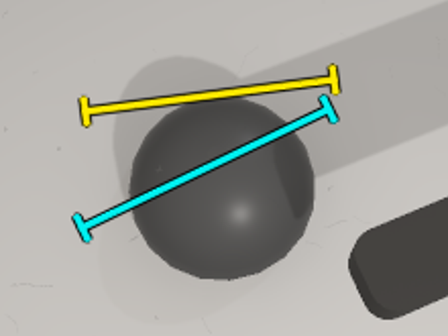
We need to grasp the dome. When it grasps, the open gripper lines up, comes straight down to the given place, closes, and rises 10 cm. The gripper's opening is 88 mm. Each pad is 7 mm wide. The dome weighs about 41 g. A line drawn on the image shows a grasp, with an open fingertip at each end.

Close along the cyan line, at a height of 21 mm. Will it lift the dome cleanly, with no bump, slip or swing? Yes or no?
No
